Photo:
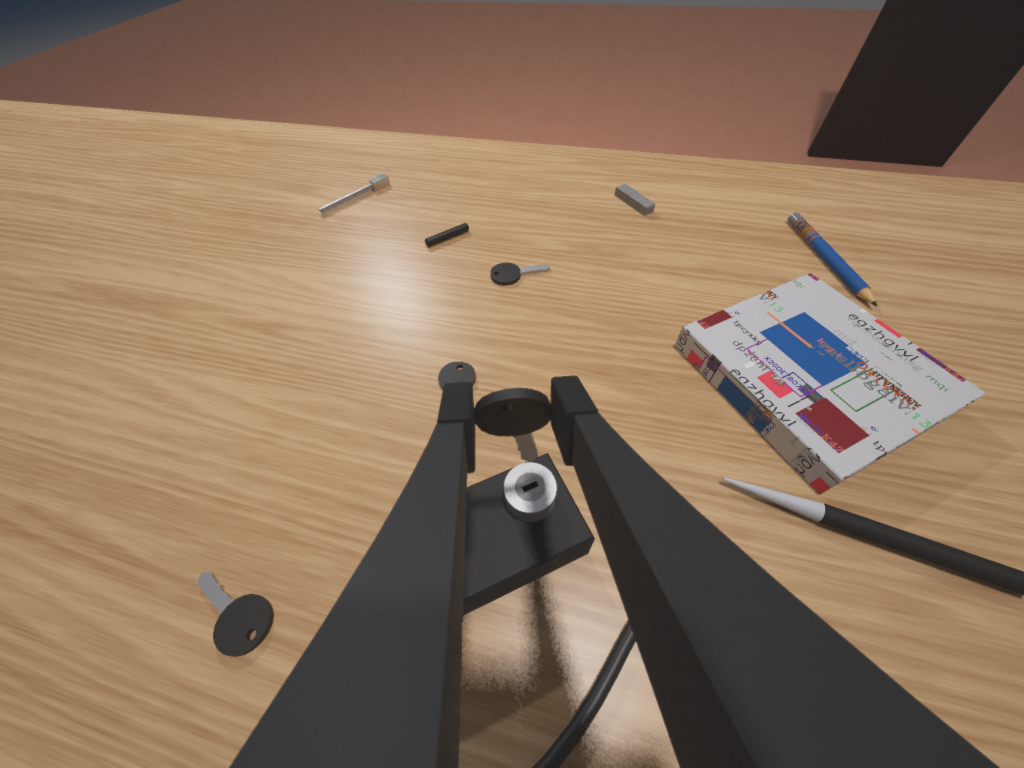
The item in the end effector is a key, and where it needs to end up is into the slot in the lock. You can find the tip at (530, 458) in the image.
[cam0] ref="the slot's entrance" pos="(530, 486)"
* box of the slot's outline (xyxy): [521, 480, 539, 492]
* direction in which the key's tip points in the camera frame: [0.19, 0.54, 0.82]
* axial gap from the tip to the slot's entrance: 26 mm
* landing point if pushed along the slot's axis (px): (530, 486)
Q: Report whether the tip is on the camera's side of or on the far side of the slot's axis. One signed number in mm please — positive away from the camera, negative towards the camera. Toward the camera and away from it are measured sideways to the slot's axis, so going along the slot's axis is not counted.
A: 0
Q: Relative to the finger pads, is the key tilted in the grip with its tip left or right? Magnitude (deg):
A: right, 11.7 deg
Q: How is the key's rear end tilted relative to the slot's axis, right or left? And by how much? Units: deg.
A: left, 8.6 deg
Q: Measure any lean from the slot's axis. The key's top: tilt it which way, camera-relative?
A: Away from the camera.
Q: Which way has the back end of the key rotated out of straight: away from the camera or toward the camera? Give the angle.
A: Toward the camera, 3.3°
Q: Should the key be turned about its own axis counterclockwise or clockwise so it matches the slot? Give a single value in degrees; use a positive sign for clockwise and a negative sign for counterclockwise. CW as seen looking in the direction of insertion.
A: -19.0
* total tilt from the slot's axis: 9.2 deg
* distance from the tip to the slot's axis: 0 mm
